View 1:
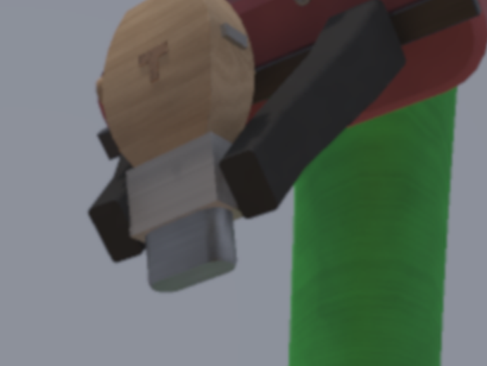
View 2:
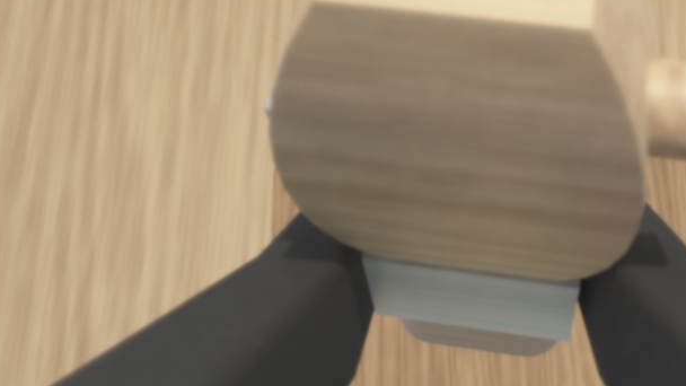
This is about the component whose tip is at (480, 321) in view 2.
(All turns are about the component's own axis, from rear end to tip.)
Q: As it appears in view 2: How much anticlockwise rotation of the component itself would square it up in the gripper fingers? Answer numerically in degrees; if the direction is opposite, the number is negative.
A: 9
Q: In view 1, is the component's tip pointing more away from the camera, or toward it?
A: toward
